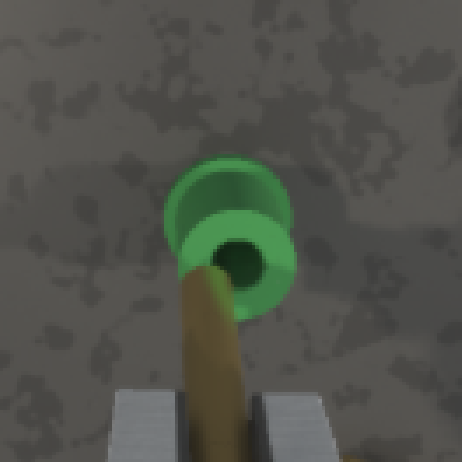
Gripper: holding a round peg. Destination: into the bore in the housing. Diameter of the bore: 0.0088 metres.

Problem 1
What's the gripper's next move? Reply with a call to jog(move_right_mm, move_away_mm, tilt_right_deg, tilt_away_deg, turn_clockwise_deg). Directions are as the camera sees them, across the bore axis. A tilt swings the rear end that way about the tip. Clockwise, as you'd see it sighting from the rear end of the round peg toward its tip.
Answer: jog(5.5, -0.8, 2, -7, 0)
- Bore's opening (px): (237, 265)
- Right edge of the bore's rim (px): (264, 261)
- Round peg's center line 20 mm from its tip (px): (211, 357)
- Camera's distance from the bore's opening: 18.9 cm
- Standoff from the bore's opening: 5.6 mm
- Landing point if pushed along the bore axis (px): (204, 275)
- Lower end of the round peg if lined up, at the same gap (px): (240, 278)
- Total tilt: 7°
